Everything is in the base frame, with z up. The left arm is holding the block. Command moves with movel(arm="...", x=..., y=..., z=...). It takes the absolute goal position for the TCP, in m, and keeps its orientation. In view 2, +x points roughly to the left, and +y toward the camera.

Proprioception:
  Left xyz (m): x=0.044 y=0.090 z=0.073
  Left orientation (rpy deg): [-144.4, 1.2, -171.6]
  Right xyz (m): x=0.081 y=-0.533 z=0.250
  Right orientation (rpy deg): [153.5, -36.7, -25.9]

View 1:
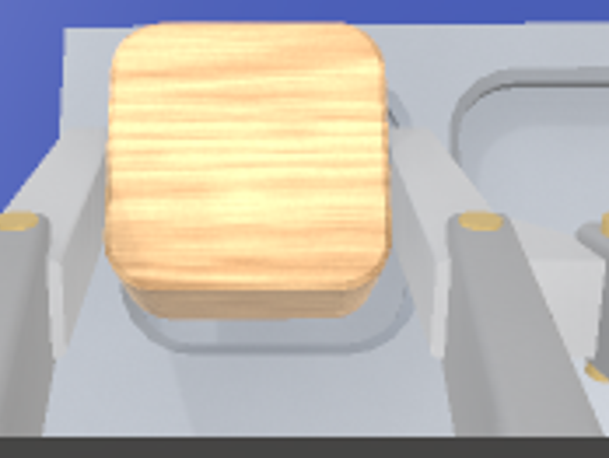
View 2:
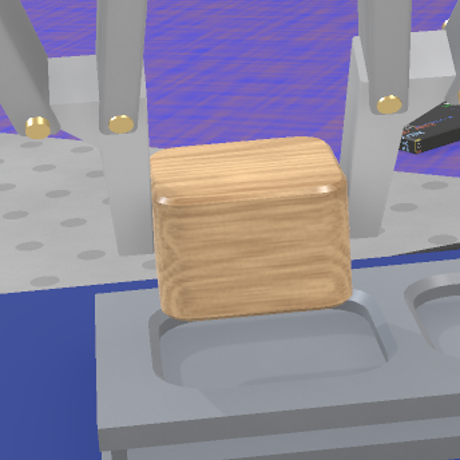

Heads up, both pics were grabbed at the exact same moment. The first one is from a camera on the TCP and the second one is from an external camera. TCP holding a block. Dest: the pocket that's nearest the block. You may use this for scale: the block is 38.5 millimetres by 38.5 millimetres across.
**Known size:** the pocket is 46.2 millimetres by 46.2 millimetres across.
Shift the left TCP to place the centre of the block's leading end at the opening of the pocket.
movel(arm="left", x=0.041, y=0.087, z=0.060)

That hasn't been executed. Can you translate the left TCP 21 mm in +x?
movel(arm="left", x=0.065, y=0.090, z=0.073)
